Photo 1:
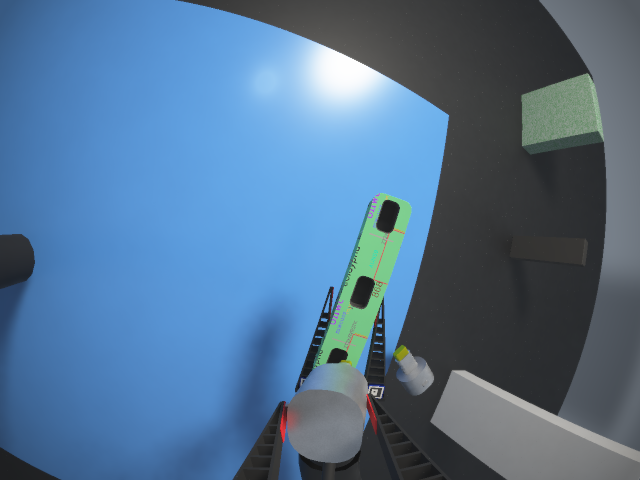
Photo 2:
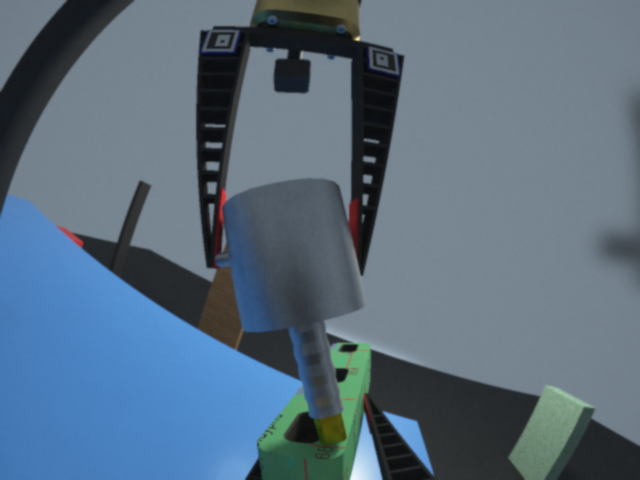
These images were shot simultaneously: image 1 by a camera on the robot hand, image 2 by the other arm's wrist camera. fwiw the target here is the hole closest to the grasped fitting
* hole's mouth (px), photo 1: (335,362)
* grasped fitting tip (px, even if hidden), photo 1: (345,371)
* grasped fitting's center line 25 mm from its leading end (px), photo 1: (341,382)
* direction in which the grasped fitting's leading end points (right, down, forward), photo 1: [0.22, 0.07, 0.97]
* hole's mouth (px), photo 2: (307,426)
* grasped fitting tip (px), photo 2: (331,431)
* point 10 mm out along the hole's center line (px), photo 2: (306,406)
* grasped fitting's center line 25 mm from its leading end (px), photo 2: (318,378)
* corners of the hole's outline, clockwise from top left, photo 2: (301,411), (329,414), (316,443), (283,439)
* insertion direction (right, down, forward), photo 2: [0.03, 0.99, -0.11]
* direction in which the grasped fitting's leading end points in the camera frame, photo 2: [0.21, 0.97, -0.15]
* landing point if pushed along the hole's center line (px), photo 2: (331,433)
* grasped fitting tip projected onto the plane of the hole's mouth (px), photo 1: (345,370)
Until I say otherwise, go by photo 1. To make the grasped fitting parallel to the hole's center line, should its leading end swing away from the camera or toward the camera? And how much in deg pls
4 degrees toward
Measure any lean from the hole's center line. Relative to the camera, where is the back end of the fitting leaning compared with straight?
Toward the camera
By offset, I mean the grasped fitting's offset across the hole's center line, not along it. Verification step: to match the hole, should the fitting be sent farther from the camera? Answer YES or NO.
NO
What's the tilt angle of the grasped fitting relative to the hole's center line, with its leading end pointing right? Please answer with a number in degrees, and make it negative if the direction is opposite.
10
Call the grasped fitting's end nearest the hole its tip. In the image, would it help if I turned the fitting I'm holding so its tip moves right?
No
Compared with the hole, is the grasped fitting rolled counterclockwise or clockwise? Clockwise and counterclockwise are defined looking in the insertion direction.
counterclockwise
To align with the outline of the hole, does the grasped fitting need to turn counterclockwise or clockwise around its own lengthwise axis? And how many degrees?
19 degrees clockwise
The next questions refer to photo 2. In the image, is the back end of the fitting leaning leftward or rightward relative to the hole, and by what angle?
Leftward, 10°
